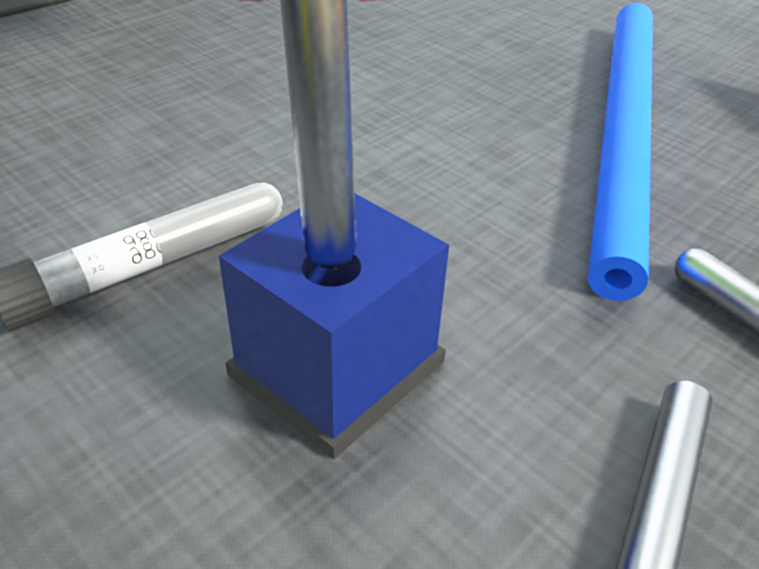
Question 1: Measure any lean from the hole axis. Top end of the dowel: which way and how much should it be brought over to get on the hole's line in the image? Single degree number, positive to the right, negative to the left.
2.2°
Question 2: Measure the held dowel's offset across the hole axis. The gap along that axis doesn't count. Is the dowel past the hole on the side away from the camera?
Yes
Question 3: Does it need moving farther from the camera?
No.
